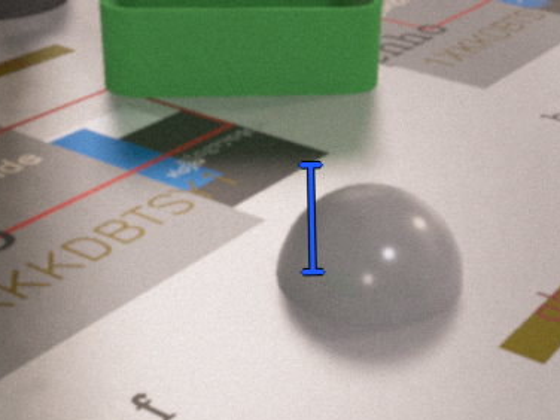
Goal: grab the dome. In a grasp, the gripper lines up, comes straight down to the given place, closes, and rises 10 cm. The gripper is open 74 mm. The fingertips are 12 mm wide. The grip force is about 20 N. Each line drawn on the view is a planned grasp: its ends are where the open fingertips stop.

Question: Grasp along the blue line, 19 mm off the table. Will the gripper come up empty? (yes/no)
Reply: yes
